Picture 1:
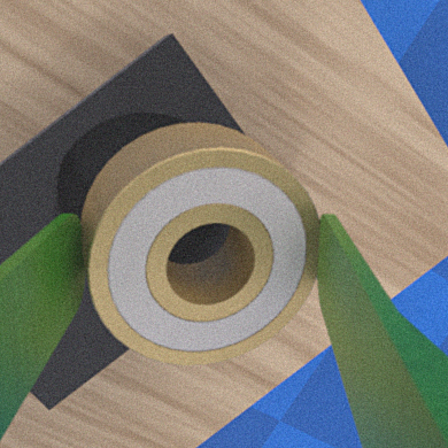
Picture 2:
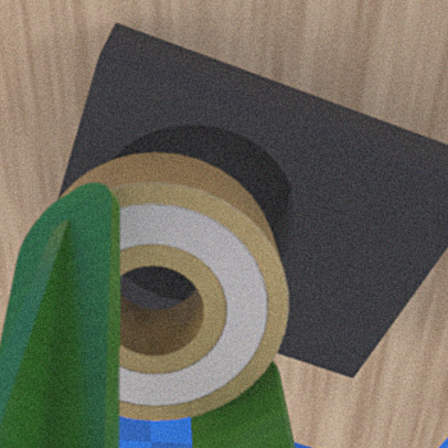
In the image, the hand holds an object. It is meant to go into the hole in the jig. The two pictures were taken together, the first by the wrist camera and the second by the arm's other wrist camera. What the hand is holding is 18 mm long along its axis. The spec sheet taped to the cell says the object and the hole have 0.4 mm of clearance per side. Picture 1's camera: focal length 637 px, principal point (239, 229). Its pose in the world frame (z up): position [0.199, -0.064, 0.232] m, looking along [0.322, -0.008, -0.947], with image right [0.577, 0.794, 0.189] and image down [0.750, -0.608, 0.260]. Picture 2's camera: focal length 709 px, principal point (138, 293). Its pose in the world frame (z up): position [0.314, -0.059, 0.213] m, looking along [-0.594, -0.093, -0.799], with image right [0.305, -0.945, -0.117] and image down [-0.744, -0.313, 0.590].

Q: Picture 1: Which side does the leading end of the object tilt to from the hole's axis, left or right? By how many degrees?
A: 6° left
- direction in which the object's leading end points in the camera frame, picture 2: [0.05, -0.44, 0.89]
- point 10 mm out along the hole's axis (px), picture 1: (148, 214)
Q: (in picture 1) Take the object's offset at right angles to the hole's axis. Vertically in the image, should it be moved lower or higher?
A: Lower
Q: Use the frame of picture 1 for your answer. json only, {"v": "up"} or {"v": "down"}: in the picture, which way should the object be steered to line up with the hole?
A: {"v": "down"}
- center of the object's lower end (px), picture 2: (156, 269)
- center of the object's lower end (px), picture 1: (190, 227)
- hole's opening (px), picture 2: (192, 220)
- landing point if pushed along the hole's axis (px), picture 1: (177, 198)
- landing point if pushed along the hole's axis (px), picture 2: (168, 197)
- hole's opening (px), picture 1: (146, 204)
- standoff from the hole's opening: 29.0 mm
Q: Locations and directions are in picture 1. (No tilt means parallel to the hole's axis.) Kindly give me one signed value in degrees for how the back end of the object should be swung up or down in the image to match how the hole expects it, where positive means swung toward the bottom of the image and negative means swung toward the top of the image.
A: -9°
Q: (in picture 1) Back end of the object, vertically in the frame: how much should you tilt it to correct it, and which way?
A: 9°, up
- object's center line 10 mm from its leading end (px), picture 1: (201, 247)
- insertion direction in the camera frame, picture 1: [-0.19, -0.26, 0.95]
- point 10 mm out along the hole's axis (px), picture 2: (190, 243)
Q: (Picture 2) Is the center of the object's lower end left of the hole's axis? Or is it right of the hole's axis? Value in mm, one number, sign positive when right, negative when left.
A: -6.2
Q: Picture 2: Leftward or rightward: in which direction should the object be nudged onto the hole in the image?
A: Rightward
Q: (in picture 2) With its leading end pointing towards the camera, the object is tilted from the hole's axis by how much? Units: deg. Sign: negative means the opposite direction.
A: -10
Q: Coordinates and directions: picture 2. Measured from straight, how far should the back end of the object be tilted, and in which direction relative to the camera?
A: 10°, away from the camera
